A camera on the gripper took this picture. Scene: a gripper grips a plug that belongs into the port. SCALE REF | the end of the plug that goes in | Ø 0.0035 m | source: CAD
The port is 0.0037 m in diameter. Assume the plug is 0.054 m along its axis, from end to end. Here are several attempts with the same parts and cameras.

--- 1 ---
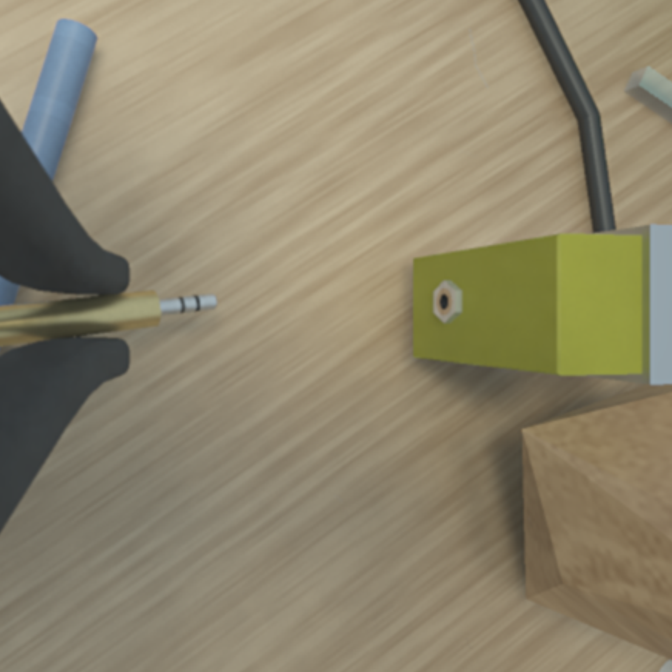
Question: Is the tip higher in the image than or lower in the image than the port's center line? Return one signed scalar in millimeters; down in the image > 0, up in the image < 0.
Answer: 0.1

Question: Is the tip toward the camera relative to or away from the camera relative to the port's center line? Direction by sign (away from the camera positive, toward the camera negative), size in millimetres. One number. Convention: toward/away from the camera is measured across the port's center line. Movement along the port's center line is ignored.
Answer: 2.7
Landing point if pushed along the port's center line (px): (437, 302)
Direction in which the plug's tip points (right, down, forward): [0.92, -0.11, 0.37]

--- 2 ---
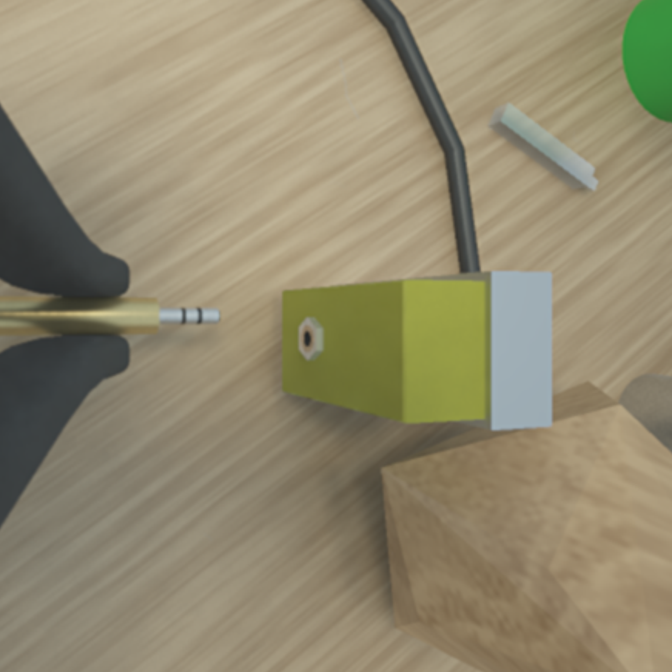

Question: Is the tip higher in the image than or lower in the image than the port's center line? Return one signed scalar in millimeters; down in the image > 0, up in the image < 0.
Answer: -5.1

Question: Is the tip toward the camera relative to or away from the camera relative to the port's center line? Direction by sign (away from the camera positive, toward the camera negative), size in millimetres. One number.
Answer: -0.5
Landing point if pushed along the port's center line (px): (308, 315)
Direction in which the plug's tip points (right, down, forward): [0.96, 0.00, 0.29]

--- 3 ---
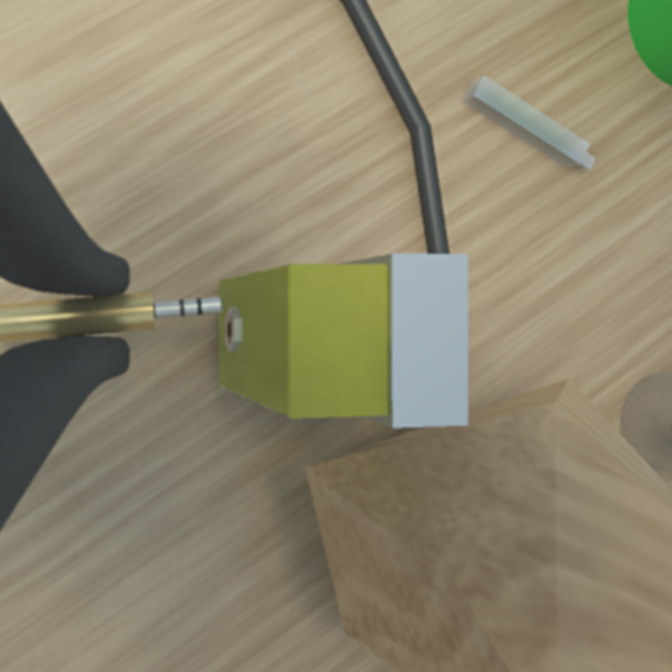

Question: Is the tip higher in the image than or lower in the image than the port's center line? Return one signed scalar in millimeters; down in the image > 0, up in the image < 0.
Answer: -5.2

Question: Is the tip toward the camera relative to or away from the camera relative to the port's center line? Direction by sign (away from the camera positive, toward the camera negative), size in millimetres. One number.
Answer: -5.7
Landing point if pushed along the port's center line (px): (236, 304)
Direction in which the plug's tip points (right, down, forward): [1.00, -0.08, 0.04]

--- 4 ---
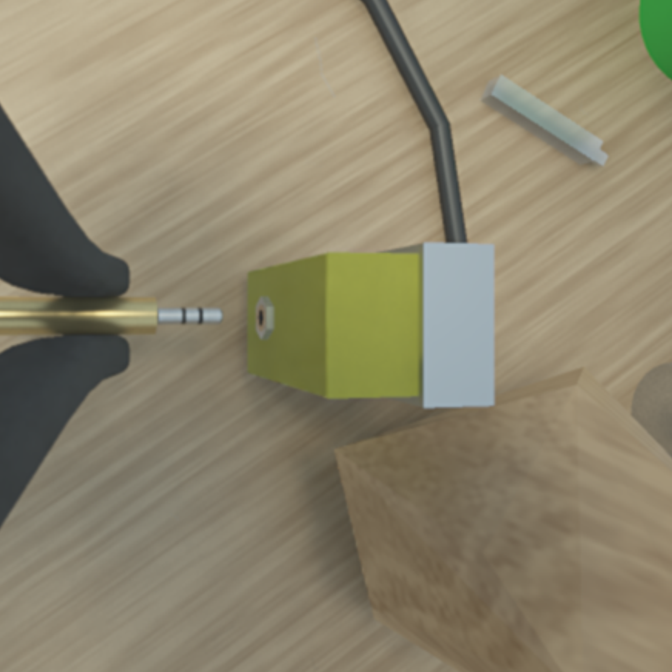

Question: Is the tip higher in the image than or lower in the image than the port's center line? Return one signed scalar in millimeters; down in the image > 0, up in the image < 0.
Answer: -0.4

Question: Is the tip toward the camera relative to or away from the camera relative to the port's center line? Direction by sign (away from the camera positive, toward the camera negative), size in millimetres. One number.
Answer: -6.7
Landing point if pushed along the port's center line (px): (270, 315)
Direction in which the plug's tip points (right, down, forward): [0.98, 0.00, 0.18]

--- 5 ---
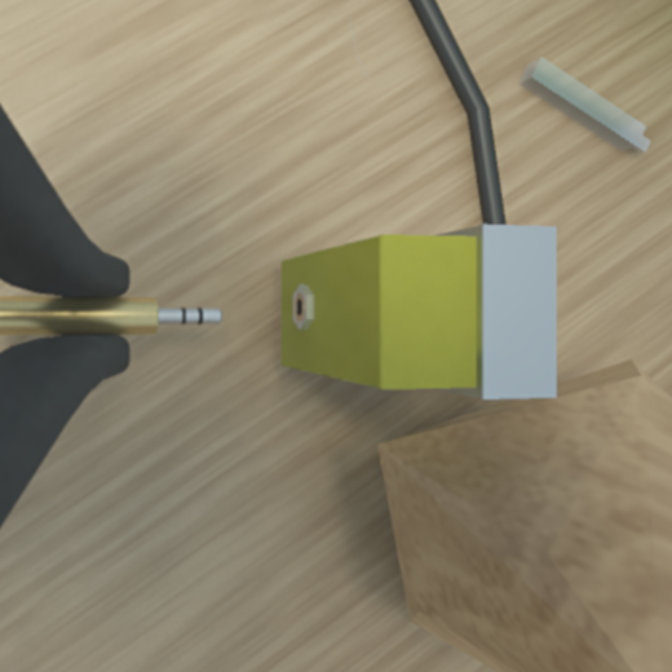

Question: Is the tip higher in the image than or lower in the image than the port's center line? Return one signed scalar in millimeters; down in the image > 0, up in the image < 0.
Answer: 1.9

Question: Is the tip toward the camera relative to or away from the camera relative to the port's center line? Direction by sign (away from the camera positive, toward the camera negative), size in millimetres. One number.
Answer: 1.8
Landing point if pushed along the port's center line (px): (296, 316)
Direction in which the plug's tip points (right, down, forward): [0.98, 0.00, 0.22]

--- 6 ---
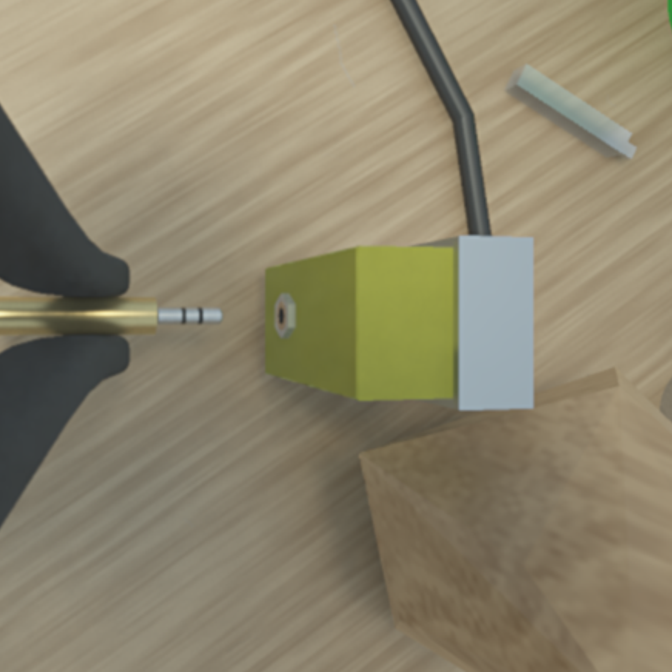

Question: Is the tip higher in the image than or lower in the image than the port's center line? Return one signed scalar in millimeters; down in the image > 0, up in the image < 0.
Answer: 0.0

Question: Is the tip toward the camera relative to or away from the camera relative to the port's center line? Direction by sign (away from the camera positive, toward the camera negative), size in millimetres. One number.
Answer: 0.0
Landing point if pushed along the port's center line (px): (281, 315)
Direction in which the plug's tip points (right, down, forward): [0.98, 0.00, 0.18]

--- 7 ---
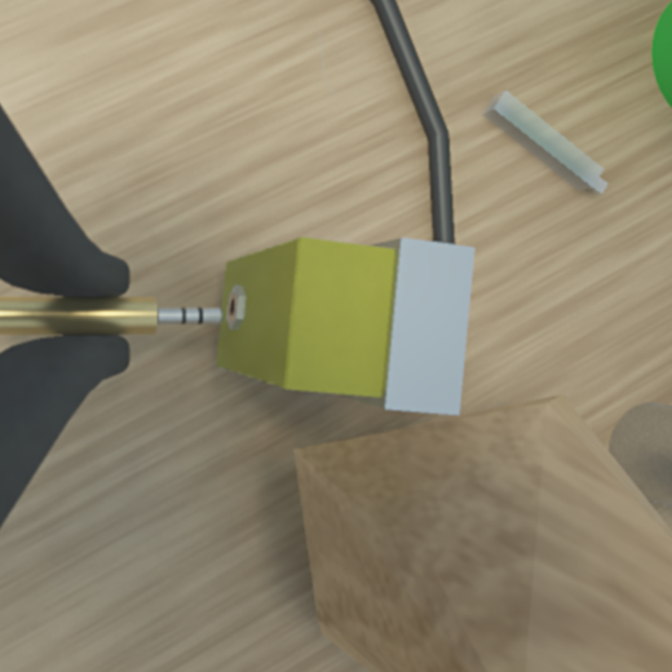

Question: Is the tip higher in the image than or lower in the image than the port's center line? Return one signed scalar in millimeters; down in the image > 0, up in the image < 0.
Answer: 2.1

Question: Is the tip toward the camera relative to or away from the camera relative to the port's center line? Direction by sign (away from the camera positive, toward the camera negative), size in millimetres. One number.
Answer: -3.3
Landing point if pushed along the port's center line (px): (235, 317)
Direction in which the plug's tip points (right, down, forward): [0.98, 0.00, 0.18]

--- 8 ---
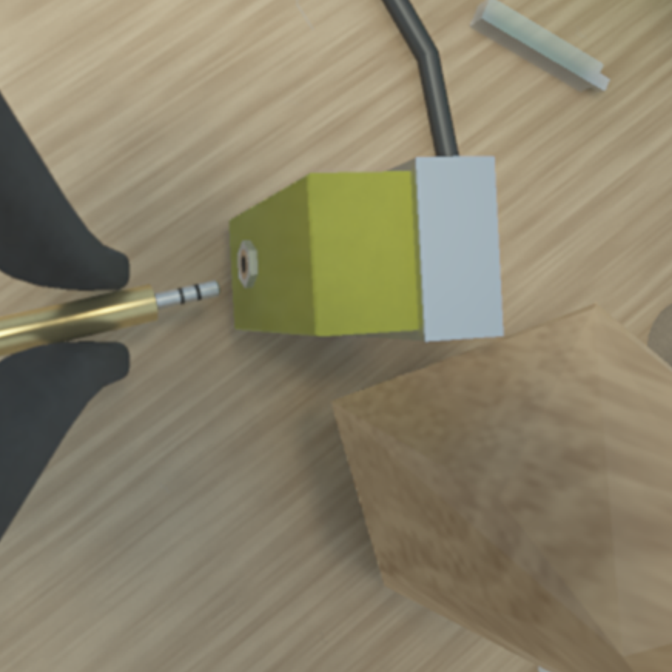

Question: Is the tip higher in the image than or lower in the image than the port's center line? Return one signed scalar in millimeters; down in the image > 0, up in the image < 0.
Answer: 4.5

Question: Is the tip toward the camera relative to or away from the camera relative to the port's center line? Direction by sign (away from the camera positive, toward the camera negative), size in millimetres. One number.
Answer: 3.7
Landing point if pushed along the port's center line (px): (239, 286)
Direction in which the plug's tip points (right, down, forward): [0.96, -0.22, 0.18]
